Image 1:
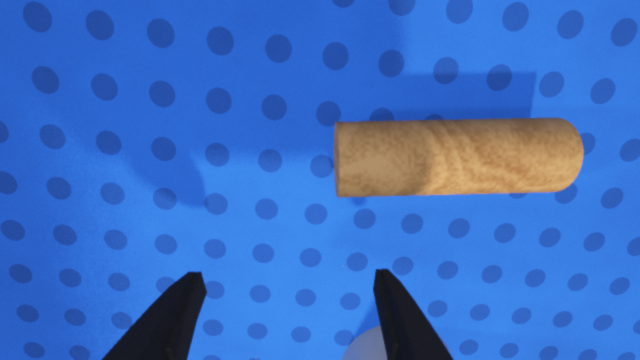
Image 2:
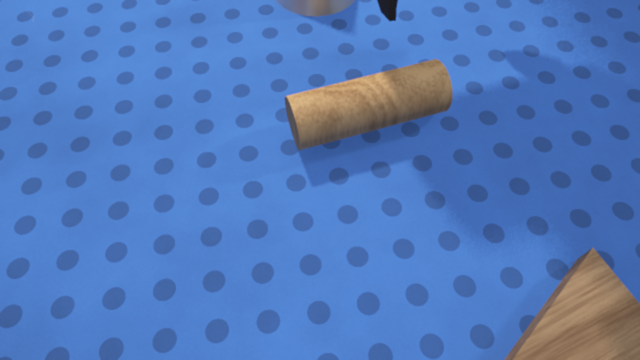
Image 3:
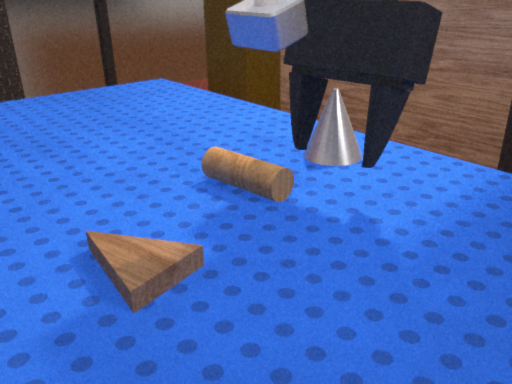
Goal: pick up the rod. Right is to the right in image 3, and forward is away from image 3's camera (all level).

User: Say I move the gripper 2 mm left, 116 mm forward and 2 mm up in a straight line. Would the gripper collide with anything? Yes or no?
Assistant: Yes
